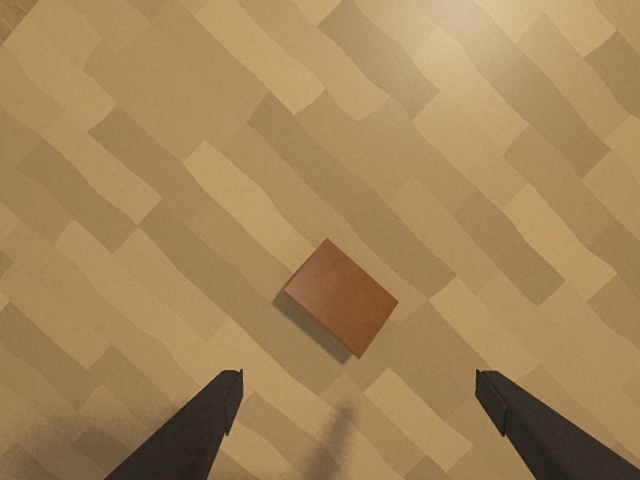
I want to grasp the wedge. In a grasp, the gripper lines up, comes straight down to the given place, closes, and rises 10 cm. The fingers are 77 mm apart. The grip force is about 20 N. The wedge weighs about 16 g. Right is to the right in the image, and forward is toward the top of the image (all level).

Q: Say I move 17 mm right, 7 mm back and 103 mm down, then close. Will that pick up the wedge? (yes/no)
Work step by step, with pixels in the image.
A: Open fingertips: (307, 312) and (446, 311)
Their height above the table: 11 mm
Way in: a finger hits the wedge at (306, 309).
Answer: no

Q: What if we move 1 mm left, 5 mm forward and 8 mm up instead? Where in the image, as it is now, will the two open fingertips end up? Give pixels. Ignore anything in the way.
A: (233, 378) and (480, 379)

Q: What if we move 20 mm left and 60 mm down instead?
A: (223, 324) and (390, 324)

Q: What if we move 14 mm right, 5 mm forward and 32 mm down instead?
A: (293, 335) and (487, 334)

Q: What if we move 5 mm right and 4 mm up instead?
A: (257, 387) and (495, 387)

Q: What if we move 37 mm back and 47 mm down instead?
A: (264, 414) and (437, 414)

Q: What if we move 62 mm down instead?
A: (267, 322) and (432, 322)

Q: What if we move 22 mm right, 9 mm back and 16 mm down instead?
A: (309, 385) and (519, 385)

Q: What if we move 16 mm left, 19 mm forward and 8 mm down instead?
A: (201, 318) and (424, 318)
